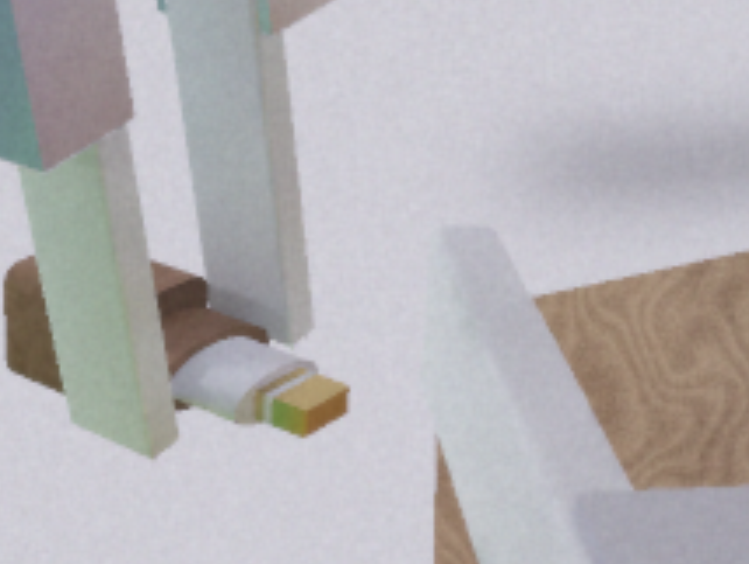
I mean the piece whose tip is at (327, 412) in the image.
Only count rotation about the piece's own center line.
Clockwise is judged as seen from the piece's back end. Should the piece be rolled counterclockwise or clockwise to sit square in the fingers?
Clockwise

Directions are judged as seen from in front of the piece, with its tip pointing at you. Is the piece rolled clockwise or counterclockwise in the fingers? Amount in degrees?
12.5 deg clockwise

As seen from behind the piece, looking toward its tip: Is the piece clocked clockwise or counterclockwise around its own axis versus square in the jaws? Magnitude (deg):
12.5 deg counterclockwise
